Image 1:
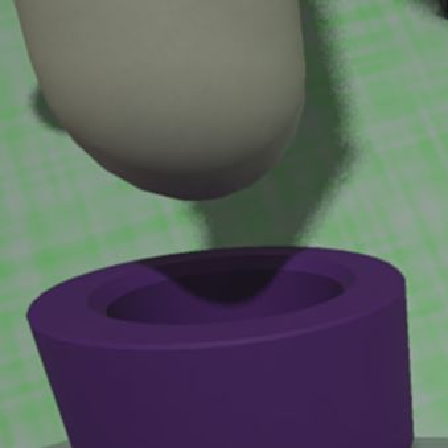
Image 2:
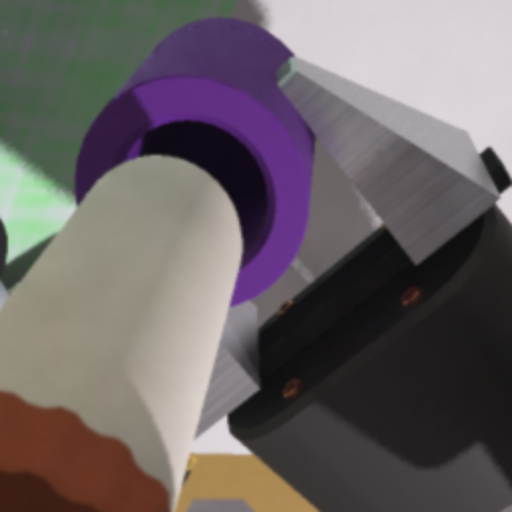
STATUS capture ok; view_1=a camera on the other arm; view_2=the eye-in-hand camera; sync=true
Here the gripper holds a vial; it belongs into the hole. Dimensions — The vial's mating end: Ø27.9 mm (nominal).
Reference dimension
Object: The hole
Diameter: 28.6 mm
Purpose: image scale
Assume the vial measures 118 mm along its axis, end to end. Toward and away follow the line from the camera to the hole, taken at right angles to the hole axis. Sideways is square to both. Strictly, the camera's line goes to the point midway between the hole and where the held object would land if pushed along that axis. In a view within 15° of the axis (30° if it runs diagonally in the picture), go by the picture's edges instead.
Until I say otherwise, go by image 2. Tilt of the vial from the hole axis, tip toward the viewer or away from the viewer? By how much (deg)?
1 degree away
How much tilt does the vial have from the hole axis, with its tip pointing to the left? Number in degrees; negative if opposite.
-1
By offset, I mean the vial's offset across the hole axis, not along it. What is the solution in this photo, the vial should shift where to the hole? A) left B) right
B
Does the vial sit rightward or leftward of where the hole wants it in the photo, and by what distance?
Leftward, 2 mm
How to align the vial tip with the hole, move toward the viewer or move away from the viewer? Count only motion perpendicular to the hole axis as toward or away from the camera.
Toward
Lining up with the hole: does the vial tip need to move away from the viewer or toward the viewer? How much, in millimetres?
1 mm toward
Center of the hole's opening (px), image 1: x=227, y=284
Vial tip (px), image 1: x=199, y=197
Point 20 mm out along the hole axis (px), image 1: x=193, y=102
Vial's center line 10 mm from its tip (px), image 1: x=182, y=102
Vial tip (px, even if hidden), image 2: x=171, y=218
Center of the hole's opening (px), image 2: x=191, y=201
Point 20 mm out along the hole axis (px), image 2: x=177, y=236
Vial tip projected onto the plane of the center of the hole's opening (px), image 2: x=179, y=201
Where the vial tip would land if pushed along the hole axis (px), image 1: x=216, y=281
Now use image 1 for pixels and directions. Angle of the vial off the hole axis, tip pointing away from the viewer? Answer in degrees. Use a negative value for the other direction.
-1
